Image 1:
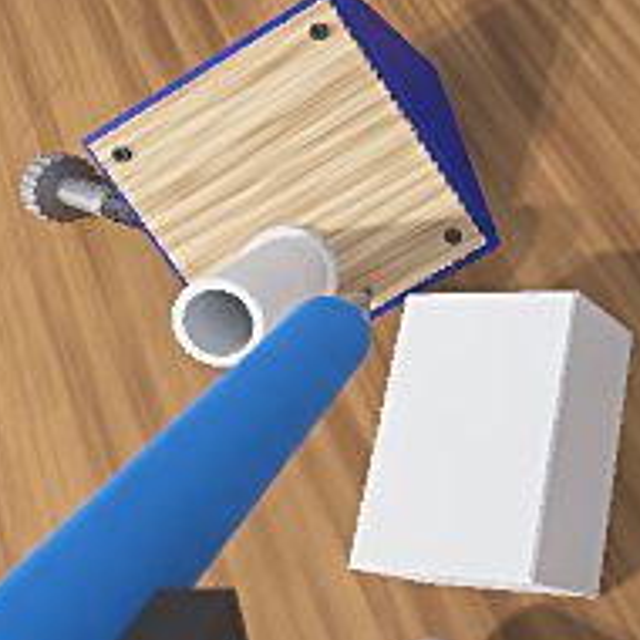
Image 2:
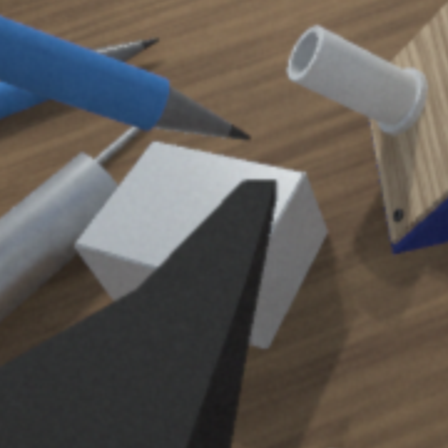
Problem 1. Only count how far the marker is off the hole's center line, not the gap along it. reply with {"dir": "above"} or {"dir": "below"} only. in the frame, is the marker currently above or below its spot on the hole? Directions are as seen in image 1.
{"dir": "above"}

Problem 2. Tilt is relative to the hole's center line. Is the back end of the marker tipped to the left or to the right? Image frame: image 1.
right

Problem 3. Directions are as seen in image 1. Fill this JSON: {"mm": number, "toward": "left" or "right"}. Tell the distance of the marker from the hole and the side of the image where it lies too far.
{"mm": 35, "toward": "right"}

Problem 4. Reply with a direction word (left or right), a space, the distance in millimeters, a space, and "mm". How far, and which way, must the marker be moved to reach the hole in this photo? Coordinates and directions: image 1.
left 35 mm

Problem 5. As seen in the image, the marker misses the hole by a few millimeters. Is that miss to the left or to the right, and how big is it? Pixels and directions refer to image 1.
To the right, 35 mm
